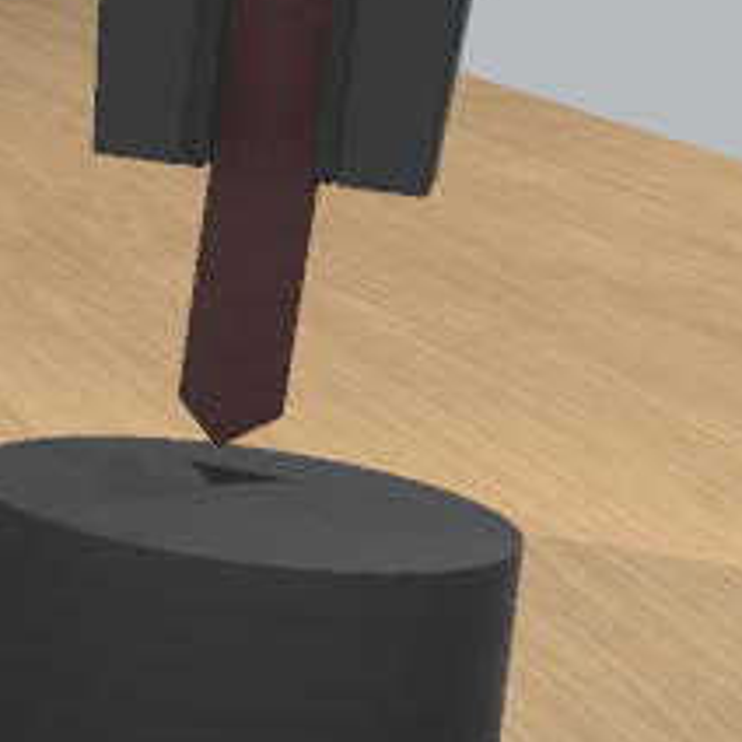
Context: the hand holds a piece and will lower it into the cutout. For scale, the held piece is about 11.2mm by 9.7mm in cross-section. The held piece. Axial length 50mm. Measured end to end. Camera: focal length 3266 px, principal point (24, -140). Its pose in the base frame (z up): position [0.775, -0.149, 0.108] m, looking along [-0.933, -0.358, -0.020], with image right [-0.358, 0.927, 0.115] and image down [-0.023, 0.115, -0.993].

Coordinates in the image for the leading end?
(225, 420)

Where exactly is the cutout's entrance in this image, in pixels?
(231, 475)

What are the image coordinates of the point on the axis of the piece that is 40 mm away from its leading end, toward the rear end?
(277, 64)

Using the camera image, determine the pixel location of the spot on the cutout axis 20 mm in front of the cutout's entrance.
(254, 285)

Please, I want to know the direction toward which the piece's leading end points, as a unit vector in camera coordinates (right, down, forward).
[-0.11, 0.94, 0.32]

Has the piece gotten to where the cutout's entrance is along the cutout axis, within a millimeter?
No

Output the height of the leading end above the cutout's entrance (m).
0.0062 m

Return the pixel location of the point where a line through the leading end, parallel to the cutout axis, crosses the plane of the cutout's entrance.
(218, 479)

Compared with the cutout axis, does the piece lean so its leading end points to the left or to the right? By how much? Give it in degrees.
Left, 1 degree

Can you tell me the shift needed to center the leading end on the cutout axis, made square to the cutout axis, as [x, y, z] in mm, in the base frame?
[-3.4, 0.3, 0.0]

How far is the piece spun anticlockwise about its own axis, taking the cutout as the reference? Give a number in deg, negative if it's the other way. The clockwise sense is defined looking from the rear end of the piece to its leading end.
+11

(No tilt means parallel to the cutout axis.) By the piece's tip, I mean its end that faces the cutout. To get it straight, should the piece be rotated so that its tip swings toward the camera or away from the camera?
Toward the camera

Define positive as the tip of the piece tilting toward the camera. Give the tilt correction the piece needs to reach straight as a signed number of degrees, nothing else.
17

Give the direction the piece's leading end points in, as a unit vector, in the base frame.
[-0.28, -0.11, -0.95]

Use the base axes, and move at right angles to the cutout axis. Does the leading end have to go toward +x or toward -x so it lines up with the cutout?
-x

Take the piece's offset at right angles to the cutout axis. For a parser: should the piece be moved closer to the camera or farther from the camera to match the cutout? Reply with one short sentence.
It should be moved farther from the camera.

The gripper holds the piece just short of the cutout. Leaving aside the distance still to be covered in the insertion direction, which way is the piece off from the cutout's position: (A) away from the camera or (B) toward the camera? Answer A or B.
B

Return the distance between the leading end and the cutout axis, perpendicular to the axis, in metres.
0.0034 m
